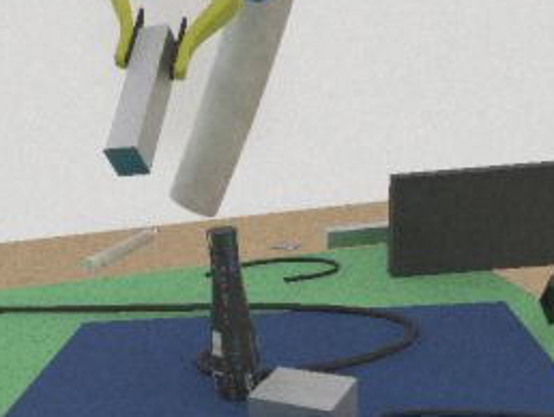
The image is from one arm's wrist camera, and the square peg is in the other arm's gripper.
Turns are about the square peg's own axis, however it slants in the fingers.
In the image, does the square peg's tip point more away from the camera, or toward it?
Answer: Toward

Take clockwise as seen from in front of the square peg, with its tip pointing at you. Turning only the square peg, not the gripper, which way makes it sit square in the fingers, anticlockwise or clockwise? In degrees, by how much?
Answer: 21° clockwise

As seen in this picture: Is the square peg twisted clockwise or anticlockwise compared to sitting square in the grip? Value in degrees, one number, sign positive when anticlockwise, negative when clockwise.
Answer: +21

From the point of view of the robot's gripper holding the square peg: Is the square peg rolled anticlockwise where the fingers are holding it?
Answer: No

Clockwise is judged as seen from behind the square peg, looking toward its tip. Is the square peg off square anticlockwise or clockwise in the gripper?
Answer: Clockwise
